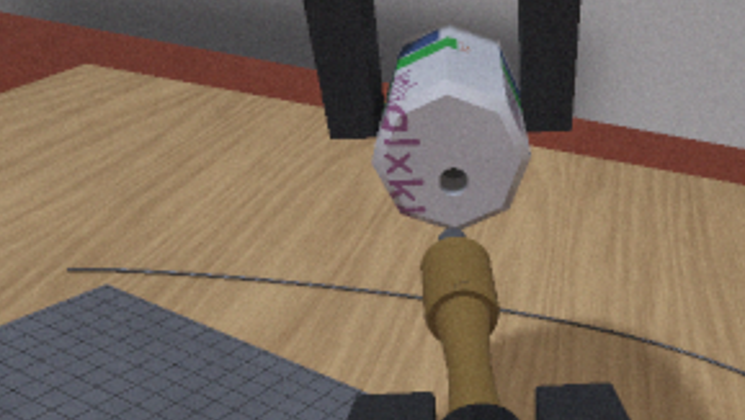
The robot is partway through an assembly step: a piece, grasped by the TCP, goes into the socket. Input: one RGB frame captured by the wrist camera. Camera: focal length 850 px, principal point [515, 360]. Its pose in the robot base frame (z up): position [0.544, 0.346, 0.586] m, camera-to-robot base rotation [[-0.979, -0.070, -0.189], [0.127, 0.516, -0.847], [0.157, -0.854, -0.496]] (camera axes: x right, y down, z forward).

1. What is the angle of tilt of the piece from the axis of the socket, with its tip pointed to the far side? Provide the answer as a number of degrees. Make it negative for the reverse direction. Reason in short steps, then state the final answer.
If it were straight, the piece would be seen about 27° from end-on
It's seen about 31° from end-on
Its back end leans 31 - 27 = 4° to the far side, so its tip points to the near side
Answer: -4

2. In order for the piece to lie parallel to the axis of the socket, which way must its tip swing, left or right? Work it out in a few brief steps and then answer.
Tip at [452, 240]
30 mm back along its center line: [468, 360]
If it were straight, that would be at [450, 348]
The difference has a component of 17.9 px right
At about 7.84 px/mm, that's 17.9 / 7.84 = 2.3 mm
Its back end leans asin(2.3 / 30) = 4° that way, so its tip points left
Answer: right

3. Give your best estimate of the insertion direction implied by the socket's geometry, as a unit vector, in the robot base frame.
[-0.06, -1.00, 0.08]

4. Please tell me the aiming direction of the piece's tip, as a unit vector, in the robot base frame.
[0.02, -0.99, 0.13]

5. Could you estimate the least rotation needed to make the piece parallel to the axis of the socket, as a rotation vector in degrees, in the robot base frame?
[3, -1, -5]
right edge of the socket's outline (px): [468, 182]
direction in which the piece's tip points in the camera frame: [-0.13, -0.62, 0.77]
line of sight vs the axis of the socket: 23 degrees
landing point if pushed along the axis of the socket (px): [453, 182]
